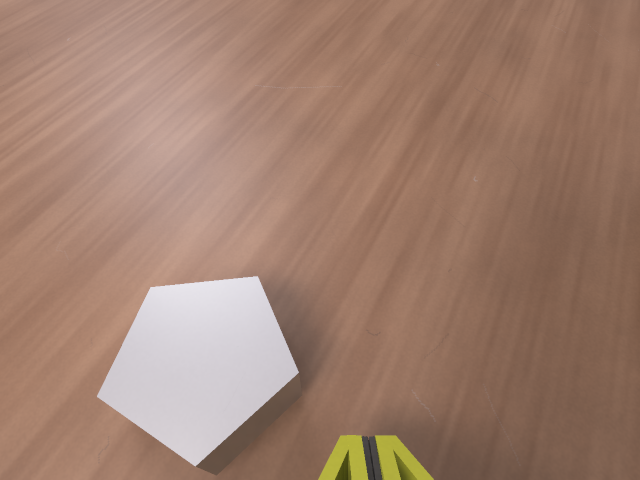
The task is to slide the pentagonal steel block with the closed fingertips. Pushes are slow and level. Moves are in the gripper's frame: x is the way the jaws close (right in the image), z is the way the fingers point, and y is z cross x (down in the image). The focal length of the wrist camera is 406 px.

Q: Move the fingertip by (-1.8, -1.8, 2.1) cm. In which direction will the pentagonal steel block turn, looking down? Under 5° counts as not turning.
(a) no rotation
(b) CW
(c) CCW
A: c
